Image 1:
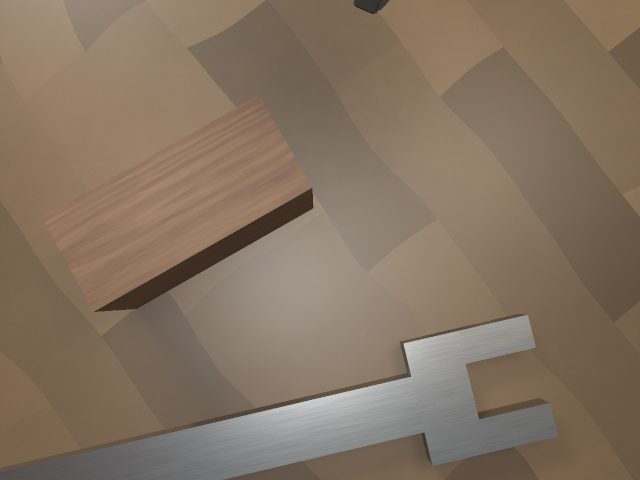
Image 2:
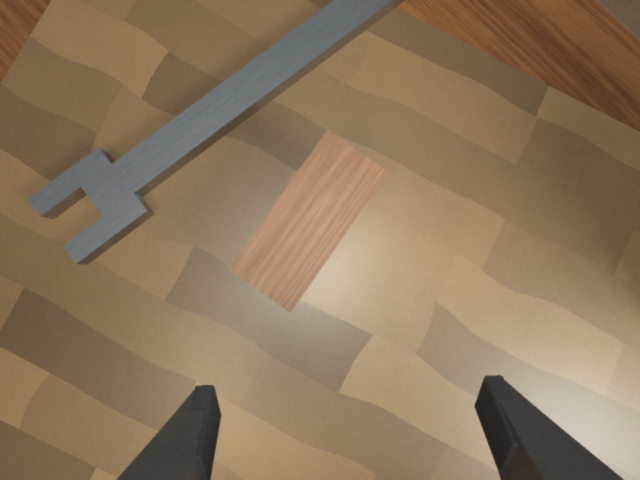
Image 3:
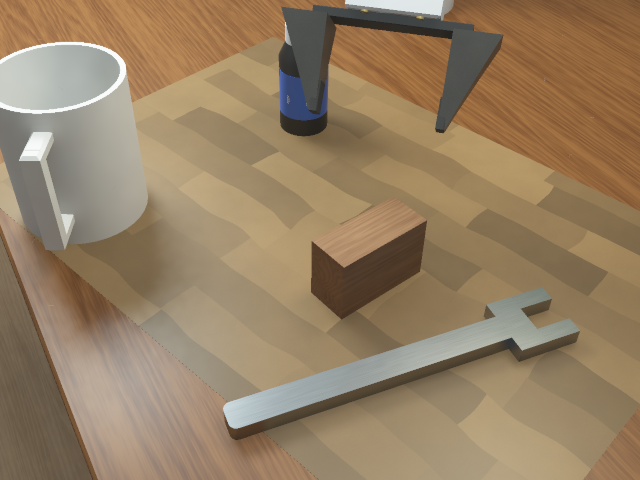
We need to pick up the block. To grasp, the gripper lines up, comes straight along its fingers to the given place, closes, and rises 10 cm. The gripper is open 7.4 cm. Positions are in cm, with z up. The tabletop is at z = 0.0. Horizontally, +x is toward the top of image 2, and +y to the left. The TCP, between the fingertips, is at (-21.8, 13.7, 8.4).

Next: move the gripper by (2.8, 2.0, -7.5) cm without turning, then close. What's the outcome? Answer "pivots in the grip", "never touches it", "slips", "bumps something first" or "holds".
slips

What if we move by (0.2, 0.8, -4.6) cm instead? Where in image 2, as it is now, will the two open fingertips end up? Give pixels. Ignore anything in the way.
(223, 360) and (412, 354)

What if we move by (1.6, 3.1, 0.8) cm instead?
(96, 345) and (374, 336)

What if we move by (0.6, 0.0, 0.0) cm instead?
(218, 378) and (477, 370)

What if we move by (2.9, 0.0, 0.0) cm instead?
(220, 294) and (475, 287)

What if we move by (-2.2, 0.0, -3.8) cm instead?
(239, 431) and (439, 424)

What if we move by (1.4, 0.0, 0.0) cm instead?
(219, 350) and (477, 342)

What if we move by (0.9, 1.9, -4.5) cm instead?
(195, 343) and (384, 337)

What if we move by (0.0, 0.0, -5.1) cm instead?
(245, 363) and (429, 357)
